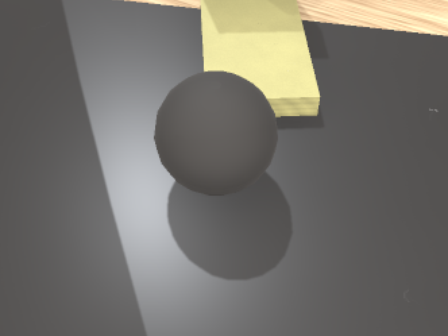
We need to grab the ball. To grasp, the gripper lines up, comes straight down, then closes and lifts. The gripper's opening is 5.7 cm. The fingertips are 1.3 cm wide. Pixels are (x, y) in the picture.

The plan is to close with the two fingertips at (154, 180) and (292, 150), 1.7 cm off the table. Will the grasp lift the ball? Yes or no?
Yes
